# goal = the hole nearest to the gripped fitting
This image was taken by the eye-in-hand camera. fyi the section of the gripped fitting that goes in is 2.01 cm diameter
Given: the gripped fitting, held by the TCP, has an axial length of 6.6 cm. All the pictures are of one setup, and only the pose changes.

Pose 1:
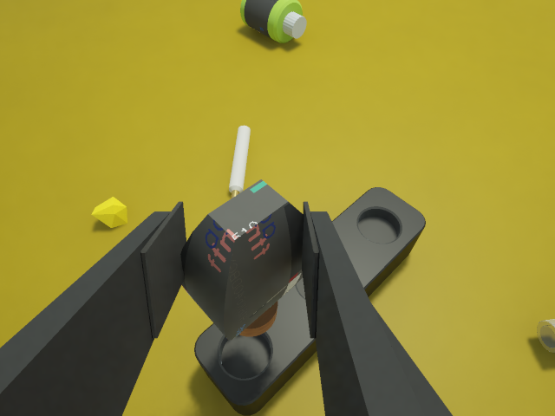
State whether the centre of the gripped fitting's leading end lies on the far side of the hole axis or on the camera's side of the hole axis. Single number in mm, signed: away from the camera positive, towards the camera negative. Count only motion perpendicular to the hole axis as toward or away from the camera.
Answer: 4.4
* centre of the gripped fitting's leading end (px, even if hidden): (250, 314)
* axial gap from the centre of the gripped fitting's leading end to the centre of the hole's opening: 28.5 mm

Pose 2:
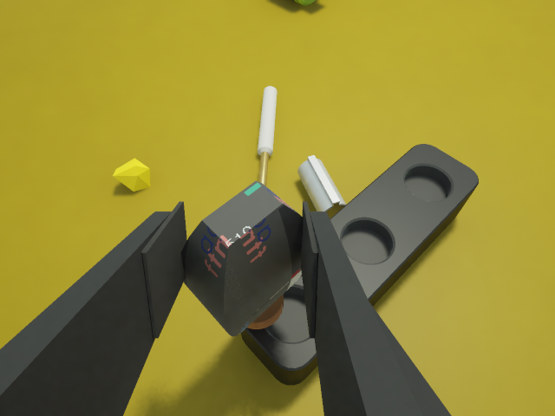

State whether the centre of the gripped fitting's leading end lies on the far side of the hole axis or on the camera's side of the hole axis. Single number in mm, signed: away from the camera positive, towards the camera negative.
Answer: 1.7
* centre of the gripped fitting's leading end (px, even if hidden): (257, 306)
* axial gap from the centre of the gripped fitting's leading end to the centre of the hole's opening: 3.5 mm

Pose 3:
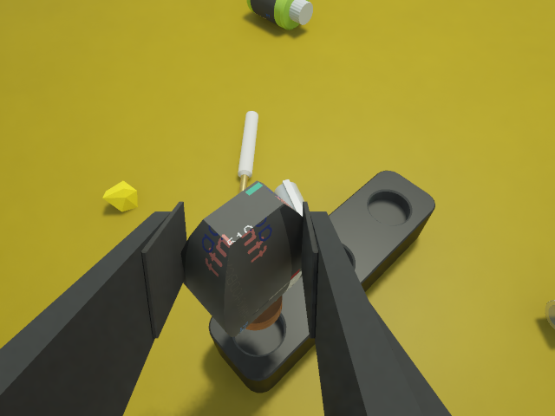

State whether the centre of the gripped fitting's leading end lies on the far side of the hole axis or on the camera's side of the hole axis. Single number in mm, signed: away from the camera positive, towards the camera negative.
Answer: 0.0
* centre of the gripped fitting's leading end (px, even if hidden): (256, 307)
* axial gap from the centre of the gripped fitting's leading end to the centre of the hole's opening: 25.0 mm

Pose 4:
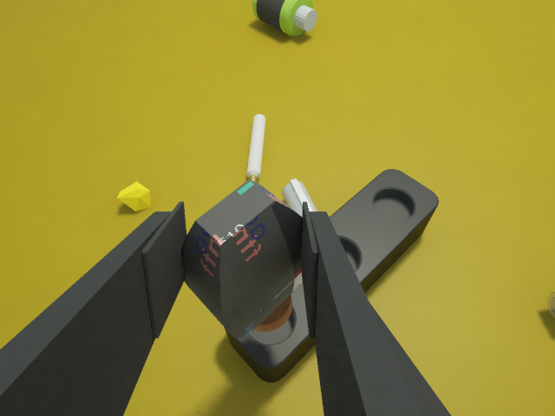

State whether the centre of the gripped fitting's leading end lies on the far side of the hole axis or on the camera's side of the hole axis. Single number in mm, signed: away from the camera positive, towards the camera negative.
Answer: -7.0
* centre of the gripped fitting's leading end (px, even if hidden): (267, 309)
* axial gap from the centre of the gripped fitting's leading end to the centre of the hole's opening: 29.7 mm

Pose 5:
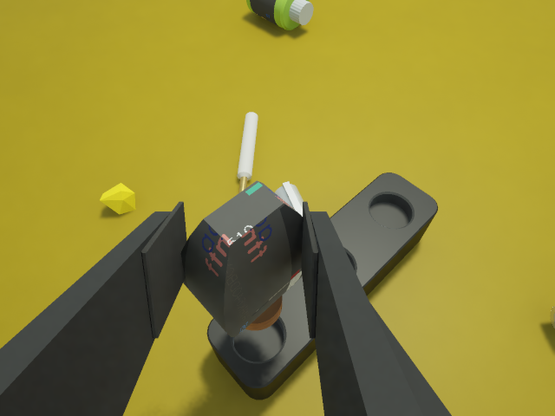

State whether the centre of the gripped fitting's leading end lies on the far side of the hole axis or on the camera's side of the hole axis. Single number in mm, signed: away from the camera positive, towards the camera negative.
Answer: 3.1
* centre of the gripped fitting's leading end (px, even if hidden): (256, 308)
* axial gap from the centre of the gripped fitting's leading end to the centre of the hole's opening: 22.8 mm

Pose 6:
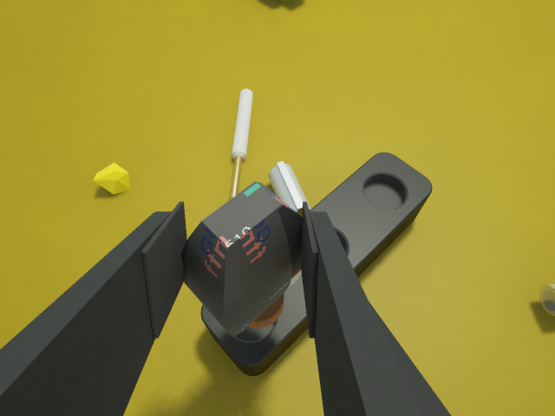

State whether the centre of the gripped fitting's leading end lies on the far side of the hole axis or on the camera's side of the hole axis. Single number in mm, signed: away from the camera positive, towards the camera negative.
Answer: -3.4
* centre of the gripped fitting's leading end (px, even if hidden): (258, 305)
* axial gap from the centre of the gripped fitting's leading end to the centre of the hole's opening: 21.0 mm

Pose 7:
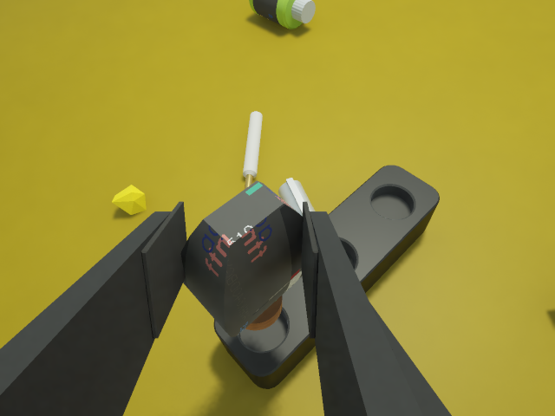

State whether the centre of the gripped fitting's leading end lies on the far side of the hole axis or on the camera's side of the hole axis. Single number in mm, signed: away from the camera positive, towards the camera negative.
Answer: -1.9
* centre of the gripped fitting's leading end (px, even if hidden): (256, 307)
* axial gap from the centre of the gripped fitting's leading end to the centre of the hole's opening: 26.5 mm

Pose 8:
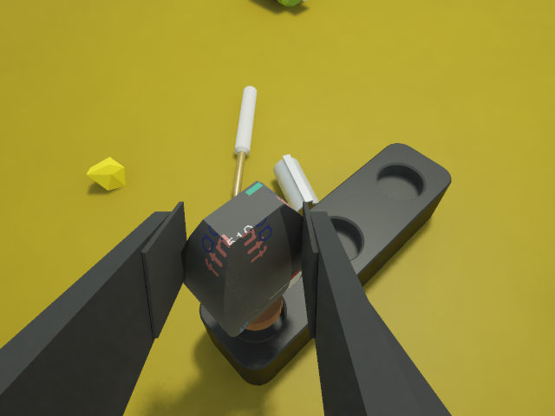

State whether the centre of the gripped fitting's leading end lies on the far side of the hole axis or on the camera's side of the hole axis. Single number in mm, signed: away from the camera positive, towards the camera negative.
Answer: 0.8
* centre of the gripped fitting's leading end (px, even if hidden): (256, 307)
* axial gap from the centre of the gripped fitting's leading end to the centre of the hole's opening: 1.4 mm
